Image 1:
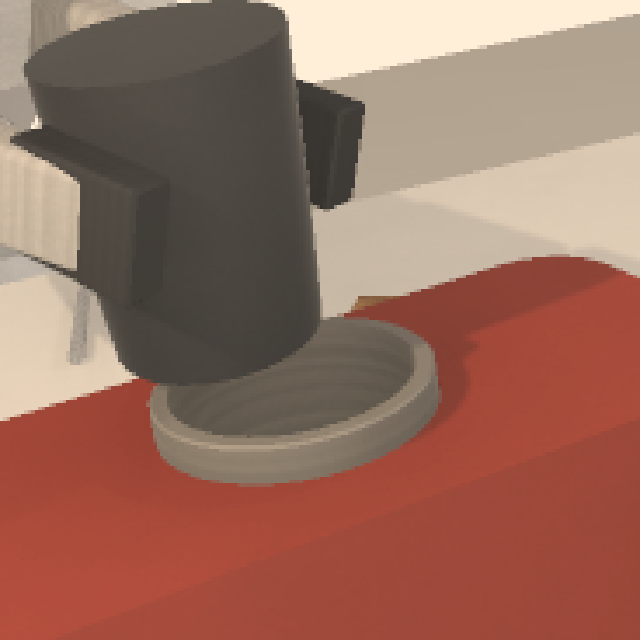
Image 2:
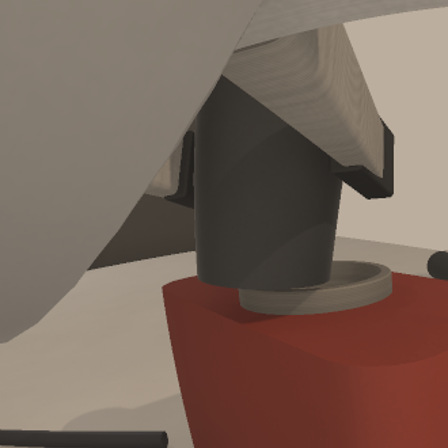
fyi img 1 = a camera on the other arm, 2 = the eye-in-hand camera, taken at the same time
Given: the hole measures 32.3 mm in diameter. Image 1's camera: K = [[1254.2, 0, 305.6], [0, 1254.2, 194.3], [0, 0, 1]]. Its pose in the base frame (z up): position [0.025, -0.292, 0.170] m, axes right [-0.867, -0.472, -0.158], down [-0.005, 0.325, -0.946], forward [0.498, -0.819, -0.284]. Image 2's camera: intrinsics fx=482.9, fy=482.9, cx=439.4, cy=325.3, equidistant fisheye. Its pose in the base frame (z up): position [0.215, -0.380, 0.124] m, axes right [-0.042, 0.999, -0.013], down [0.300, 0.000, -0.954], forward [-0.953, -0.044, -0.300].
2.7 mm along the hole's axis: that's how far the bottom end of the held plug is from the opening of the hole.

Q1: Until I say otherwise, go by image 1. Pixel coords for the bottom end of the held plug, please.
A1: (219, 327)
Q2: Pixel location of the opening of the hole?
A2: (290, 375)
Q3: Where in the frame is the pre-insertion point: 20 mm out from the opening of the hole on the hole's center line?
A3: (264, 228)
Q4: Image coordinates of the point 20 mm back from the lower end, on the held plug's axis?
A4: (190, 195)
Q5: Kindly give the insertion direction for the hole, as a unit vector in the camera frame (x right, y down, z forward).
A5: [0.16, 0.95, 0.28]
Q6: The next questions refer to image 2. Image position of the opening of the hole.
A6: (314, 273)
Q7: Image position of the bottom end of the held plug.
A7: (263, 276)
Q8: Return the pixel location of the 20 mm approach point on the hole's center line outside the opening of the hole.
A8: (309, 189)
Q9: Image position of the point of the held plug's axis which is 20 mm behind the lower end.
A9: (268, 181)
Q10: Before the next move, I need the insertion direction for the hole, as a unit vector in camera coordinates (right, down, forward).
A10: [0.01, 0.95, 0.30]
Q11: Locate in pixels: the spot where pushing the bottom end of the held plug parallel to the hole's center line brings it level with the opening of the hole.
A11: (265, 288)
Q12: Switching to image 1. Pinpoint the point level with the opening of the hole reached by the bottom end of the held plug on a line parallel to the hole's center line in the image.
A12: (222, 345)
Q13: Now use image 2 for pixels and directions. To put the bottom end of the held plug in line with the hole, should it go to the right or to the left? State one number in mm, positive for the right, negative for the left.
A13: 12
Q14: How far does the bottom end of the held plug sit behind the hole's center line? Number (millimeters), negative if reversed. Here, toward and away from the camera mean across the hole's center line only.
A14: -11
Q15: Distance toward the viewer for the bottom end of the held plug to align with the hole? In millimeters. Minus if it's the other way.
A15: -11
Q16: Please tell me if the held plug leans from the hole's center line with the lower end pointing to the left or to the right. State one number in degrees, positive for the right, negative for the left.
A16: -7
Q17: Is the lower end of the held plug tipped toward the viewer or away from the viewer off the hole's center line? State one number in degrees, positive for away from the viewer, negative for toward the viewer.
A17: -1
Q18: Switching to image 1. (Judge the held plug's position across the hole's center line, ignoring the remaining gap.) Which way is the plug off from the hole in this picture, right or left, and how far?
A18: Left, 8 mm
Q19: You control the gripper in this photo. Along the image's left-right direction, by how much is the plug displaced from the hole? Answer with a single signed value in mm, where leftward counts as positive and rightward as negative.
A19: +8 mm
